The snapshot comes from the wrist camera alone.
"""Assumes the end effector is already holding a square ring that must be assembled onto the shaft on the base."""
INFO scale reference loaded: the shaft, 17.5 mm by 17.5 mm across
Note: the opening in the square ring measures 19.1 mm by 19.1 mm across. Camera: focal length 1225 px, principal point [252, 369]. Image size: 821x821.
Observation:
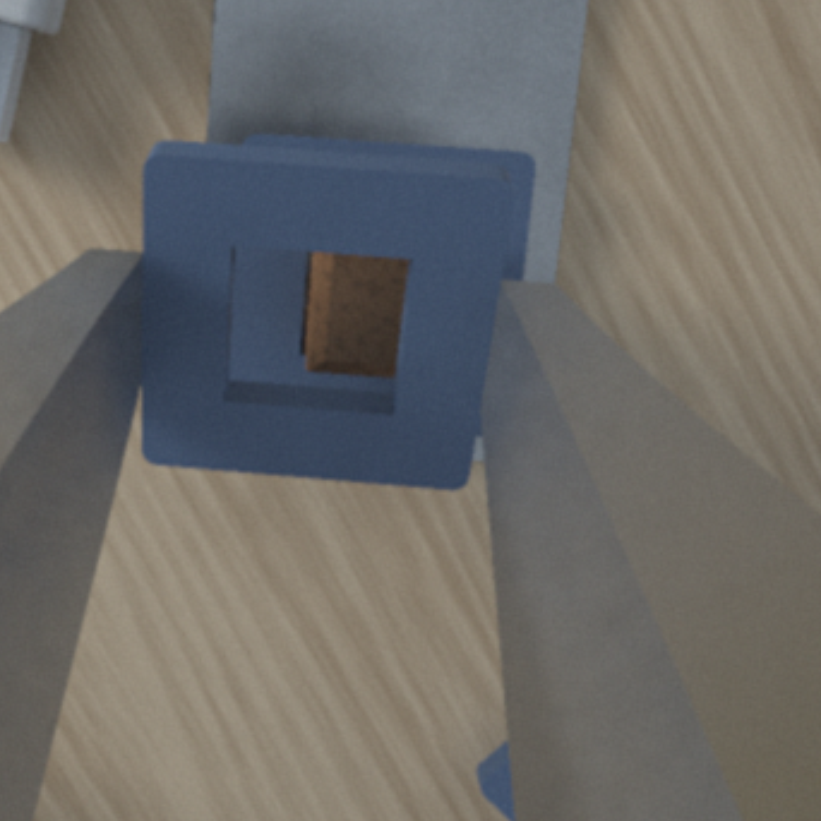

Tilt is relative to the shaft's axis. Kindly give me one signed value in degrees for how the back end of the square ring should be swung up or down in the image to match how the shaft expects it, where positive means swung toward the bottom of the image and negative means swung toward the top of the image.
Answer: -17°
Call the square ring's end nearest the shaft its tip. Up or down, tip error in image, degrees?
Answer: Up 17°
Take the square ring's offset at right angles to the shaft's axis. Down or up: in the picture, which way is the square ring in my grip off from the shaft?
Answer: up
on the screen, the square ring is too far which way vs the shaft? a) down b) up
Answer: b
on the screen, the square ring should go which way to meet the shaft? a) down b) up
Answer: a
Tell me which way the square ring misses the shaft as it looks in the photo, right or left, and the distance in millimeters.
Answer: Left, 8.3 millimeters
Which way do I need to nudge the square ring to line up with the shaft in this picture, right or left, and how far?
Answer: Right, 8.3 mm
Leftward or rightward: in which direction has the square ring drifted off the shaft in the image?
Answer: Leftward
